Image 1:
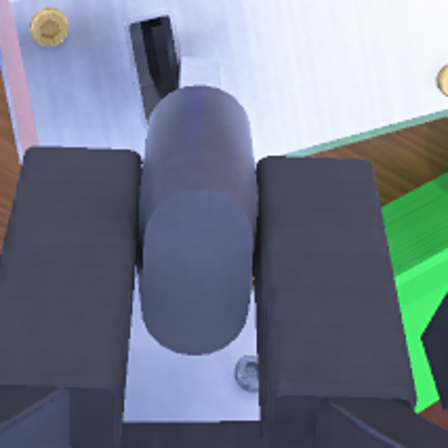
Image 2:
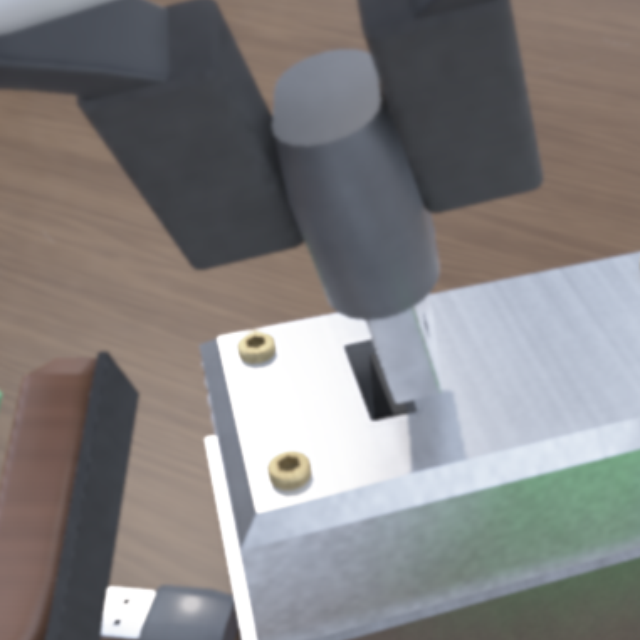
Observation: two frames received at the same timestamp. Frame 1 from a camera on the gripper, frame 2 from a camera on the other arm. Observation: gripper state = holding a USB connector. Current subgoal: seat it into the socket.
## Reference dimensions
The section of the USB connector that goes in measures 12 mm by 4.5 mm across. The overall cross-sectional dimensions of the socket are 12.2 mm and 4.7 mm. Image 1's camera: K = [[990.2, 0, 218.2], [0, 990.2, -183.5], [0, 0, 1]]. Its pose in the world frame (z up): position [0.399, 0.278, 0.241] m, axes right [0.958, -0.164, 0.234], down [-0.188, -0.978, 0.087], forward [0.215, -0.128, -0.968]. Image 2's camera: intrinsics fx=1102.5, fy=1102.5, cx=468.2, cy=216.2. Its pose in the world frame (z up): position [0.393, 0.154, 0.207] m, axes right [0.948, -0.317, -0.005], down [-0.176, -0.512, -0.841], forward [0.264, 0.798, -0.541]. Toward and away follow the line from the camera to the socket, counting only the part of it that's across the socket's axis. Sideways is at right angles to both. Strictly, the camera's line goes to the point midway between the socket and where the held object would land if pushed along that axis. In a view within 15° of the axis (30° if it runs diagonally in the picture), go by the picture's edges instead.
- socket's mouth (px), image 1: (158, 70)
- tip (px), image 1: (197, 109)
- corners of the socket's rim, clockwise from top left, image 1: (128, 24), (169, 14), (187, 116), (147, 127)
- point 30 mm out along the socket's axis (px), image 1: (221, 191)
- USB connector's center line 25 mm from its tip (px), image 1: (197, 240)
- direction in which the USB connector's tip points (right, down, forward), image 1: [-0.02, -0.15, 0.99]
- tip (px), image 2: (414, 354)
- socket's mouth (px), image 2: (378, 377)
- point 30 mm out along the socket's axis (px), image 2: (361, 108)
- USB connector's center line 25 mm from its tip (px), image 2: (342, 142)
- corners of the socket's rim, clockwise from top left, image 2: (341, 345), (386, 335), (418, 412), (370, 423)
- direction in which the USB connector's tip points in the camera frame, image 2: [0.21, 0.77, 0.60]
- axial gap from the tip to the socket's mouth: 5 mm
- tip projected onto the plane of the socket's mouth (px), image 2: (416, 393)
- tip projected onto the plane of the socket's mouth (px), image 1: (188, 93)

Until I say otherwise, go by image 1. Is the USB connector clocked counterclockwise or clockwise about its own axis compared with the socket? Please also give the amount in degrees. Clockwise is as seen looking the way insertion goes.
clockwise, 12°

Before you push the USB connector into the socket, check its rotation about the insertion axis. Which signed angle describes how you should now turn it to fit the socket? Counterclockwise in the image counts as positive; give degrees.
+12°

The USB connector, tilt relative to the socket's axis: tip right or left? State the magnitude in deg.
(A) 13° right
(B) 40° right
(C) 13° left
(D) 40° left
A

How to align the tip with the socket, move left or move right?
left

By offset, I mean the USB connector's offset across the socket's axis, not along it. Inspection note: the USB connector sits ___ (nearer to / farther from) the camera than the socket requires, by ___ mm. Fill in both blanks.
Farther from, 4 mm

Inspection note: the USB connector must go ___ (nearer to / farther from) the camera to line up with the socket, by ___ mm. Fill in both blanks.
Nearer to, 4 mm

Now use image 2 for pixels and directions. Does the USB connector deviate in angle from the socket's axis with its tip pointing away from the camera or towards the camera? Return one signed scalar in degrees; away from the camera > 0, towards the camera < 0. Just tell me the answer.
4

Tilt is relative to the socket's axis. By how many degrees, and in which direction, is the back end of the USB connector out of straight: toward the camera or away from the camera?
4°, toward the camera
